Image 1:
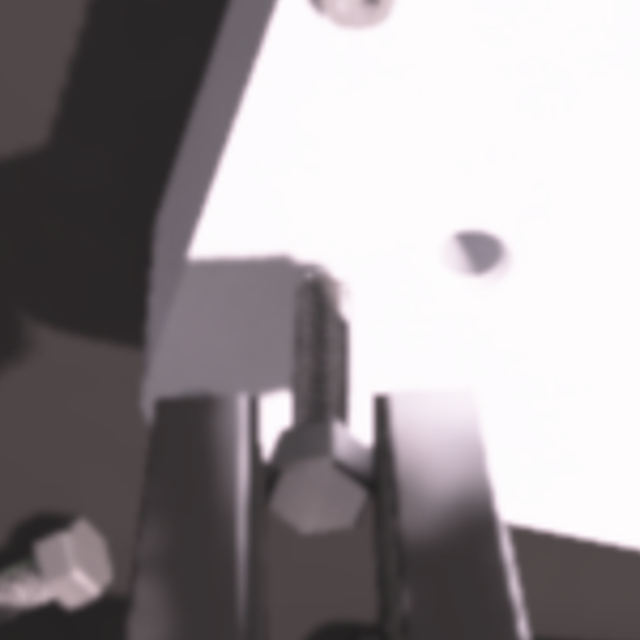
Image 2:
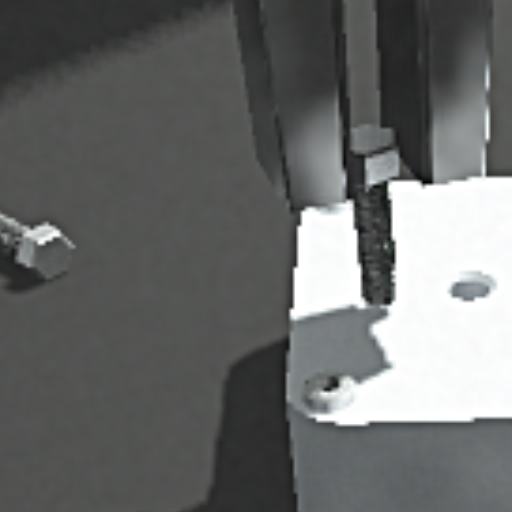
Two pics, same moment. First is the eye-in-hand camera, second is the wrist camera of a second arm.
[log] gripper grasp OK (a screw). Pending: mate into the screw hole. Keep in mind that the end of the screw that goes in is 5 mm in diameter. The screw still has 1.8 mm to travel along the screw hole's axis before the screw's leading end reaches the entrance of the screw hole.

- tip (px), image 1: (323, 291)
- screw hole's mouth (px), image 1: (470, 260)
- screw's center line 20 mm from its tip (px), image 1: (318, 471)
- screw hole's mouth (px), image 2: (468, 285)
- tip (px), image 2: (380, 297)
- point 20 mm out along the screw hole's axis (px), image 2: (466, 149)
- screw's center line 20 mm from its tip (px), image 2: (367, 159)
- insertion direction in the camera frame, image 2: [0.05, 0.80, 0.60]
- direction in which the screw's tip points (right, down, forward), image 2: [0.09, 0.79, 0.61]
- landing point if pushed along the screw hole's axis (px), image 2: (381, 309)
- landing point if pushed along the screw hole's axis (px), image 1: (323, 276)
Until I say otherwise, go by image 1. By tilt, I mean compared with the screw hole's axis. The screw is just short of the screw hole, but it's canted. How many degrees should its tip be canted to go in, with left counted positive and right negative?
+2°
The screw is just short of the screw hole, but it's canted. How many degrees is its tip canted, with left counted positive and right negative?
-2°
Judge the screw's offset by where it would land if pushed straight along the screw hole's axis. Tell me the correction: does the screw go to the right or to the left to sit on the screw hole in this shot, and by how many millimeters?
To the right, 12.7 millimeters
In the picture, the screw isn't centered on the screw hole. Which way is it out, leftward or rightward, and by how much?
Leftward, 12.7 mm
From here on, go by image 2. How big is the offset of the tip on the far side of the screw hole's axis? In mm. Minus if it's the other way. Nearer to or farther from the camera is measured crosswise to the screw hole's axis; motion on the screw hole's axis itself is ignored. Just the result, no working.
-5.2
